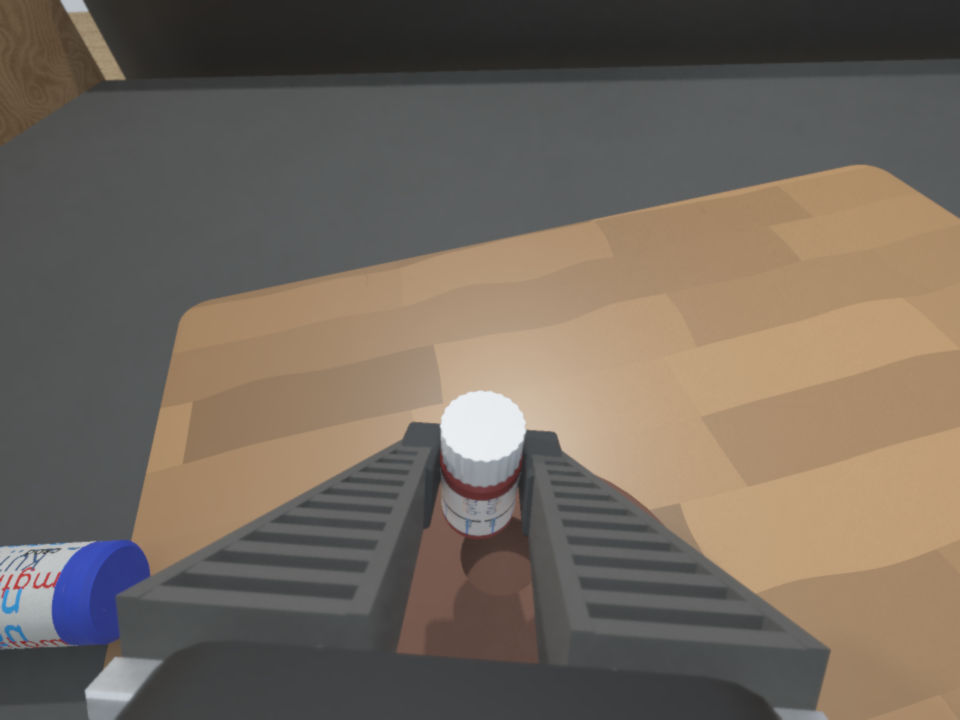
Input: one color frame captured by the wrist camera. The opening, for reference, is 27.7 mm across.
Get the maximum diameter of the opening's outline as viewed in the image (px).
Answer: 82 px
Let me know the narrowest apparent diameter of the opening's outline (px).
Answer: 80 px
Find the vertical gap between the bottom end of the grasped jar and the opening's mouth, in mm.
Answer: 29.6 mm
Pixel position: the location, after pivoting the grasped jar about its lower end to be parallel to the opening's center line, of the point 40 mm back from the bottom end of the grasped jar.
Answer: (463, 432)
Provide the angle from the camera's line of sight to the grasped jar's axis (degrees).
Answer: 26 degrees
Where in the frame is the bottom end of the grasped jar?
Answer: (477, 507)
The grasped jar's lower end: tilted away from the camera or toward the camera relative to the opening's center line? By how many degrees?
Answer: Away, 1 degree
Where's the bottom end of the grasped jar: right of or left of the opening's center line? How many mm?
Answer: Left, 5.0 mm
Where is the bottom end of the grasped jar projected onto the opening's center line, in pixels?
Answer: (495, 514)
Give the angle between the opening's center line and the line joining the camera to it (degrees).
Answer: 22 degrees
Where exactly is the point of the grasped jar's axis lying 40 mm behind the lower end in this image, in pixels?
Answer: (482, 433)
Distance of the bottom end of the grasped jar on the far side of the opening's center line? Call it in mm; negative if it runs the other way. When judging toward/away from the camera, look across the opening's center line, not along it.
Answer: +3.1
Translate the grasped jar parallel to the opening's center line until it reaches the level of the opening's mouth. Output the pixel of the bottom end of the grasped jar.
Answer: (484, 546)
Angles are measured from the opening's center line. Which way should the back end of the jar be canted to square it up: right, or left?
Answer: It should be canted left.
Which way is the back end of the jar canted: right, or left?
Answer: It's canted right.
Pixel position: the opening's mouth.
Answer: (500, 553)
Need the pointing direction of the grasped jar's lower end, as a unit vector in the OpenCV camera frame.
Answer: [-0.03, 0.66, 0.75]
